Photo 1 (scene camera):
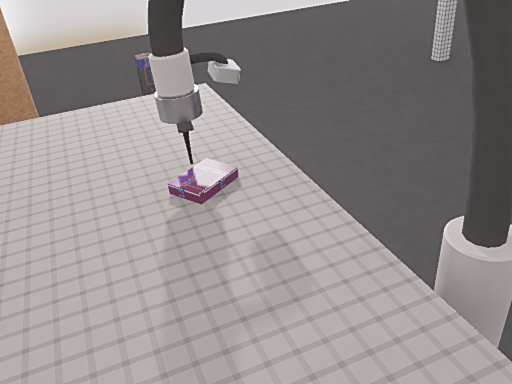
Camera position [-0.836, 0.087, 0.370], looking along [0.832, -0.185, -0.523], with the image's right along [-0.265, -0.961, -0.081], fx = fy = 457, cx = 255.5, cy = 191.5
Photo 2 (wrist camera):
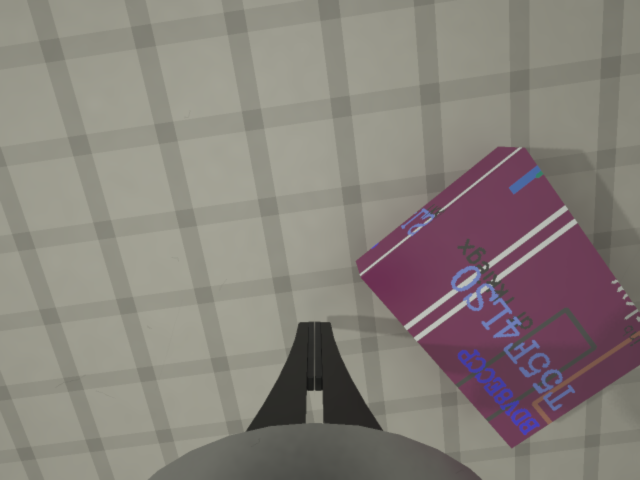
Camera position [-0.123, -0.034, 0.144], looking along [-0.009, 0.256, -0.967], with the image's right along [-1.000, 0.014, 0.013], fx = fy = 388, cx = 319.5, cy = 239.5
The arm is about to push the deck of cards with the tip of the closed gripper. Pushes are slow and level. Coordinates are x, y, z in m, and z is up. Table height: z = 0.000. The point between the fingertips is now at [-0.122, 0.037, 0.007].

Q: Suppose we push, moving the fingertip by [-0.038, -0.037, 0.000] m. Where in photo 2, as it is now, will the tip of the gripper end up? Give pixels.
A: [416, 233]

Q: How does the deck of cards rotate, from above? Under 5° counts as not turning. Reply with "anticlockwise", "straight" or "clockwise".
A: clockwise

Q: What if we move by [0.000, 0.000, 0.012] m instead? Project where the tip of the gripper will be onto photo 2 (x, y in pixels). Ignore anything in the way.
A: [314, 343]

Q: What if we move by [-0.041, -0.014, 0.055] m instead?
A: [479, 375]
